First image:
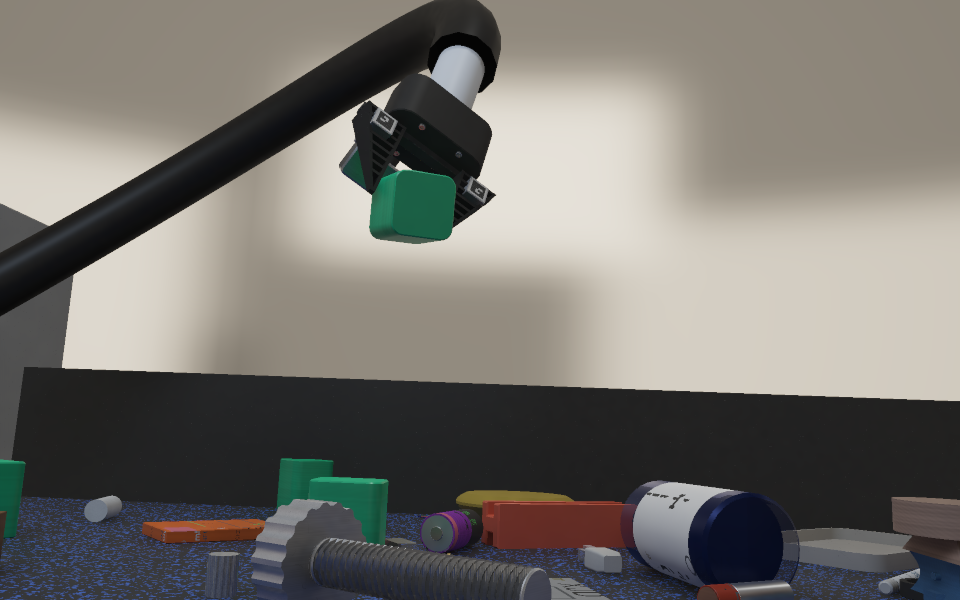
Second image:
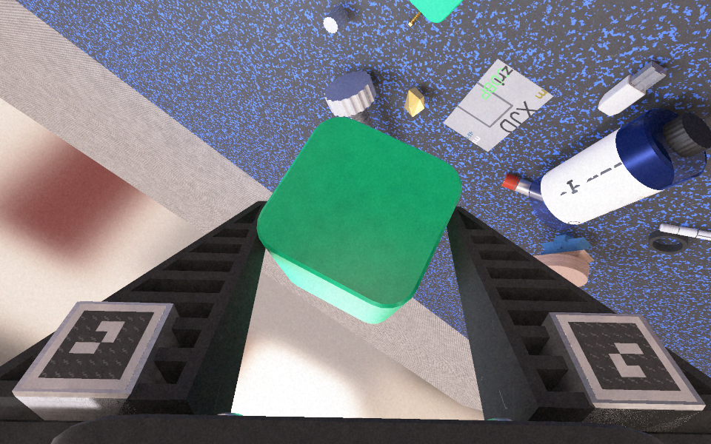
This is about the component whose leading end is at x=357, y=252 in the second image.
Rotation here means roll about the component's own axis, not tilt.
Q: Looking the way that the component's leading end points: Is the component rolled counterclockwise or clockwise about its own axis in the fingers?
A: Clockwise

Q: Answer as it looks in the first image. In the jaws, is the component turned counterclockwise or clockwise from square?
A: Counterclockwise

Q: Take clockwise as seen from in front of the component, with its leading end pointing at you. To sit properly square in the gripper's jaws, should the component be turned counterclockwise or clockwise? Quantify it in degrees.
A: Clockwise, 26 degrees
